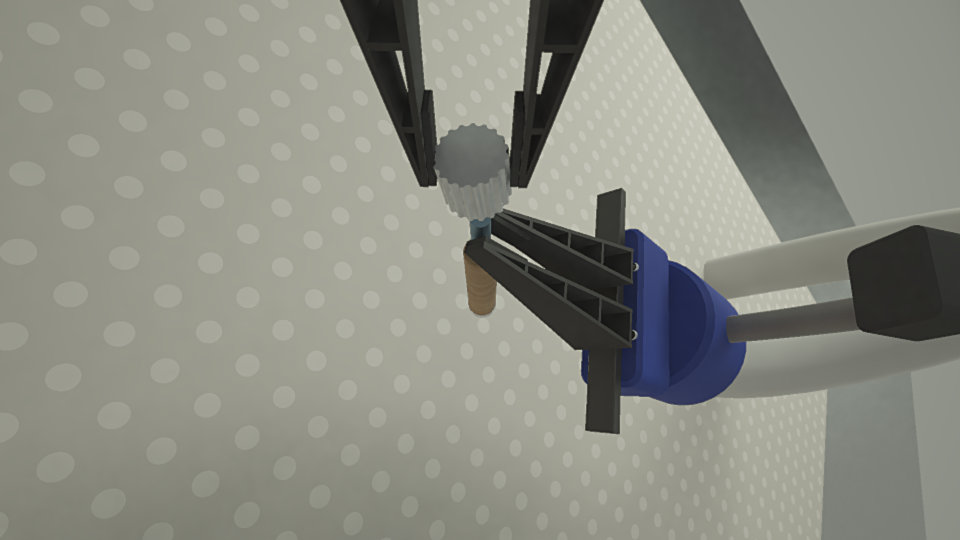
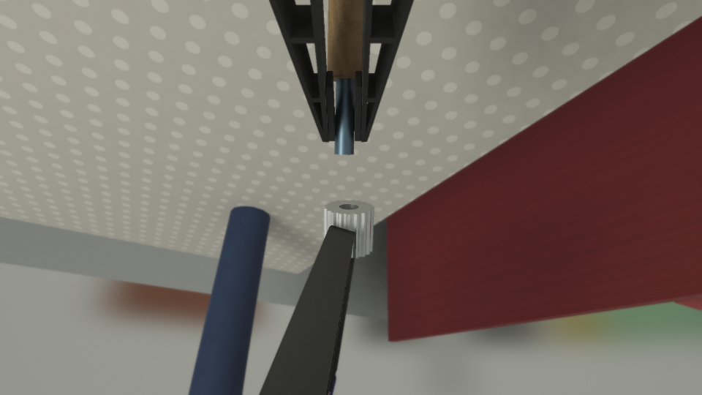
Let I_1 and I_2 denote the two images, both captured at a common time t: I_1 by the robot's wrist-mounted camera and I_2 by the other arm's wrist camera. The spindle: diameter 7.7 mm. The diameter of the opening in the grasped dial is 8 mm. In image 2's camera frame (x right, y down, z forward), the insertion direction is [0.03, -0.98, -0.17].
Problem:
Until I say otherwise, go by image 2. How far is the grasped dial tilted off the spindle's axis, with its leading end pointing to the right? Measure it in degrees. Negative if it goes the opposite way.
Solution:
-1
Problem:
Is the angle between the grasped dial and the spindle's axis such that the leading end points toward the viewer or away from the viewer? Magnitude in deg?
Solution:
5° toward
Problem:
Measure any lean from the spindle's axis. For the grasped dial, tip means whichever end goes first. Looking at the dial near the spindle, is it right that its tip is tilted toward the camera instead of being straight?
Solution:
Yes
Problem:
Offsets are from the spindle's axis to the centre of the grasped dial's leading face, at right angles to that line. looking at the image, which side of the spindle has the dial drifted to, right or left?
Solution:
right
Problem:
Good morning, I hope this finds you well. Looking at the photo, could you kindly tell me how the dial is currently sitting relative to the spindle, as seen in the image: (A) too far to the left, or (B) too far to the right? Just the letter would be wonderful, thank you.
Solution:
B
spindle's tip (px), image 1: [480, 217]
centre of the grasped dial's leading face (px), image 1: [477, 191]
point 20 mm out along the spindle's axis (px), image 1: [479, 186]
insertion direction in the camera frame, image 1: [0.01, 0.38, 0.93]
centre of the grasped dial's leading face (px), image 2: [348, 206]
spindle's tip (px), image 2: [344, 154]
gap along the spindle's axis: 21.4 mm
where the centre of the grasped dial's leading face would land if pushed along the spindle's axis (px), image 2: [350, 154]
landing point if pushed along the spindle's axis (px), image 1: [478, 223]
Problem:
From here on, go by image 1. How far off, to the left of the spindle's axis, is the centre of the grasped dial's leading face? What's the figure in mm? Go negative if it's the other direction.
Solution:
0.5
